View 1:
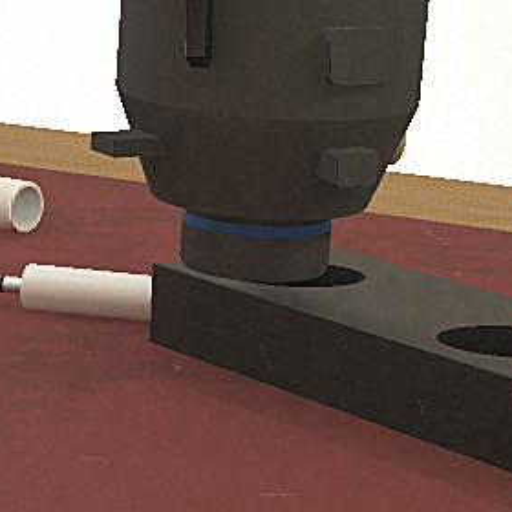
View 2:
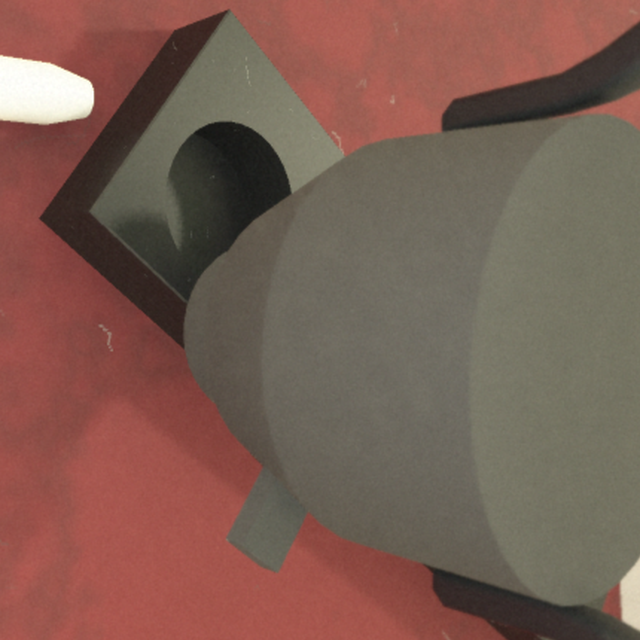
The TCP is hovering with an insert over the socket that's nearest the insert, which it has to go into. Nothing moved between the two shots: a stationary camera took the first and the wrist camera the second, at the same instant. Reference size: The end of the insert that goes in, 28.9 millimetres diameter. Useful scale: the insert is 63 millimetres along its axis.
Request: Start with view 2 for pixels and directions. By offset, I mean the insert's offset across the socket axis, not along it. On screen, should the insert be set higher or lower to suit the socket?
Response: higher
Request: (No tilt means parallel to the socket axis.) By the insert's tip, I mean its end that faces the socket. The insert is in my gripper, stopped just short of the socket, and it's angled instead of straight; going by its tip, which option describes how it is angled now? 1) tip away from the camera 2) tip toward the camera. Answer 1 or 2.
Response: 2
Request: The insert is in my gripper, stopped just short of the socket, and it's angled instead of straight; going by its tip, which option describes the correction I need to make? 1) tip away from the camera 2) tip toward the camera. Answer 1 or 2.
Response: 1
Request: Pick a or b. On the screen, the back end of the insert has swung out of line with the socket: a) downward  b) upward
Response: a
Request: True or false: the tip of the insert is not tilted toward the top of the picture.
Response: False
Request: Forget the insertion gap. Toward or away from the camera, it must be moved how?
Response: Away from the camera
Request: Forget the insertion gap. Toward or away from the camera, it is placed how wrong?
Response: Too much toward the camera
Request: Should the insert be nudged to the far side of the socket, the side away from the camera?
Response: Yes
